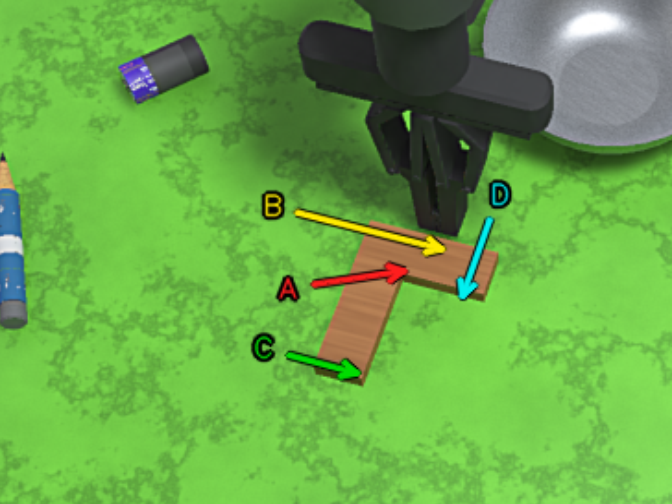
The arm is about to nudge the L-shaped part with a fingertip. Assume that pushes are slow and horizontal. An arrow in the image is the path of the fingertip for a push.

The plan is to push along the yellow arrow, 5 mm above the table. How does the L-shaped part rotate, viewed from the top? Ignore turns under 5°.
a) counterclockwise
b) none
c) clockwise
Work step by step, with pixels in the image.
The push goes from (297, 212) to (441, 249).
In the image, it goes mostly right.
The center of mass is at (395, 290).
The push's line passes above the center of mass.
Pushing right, above the center of mass, turns it clockwise.
Answer: c
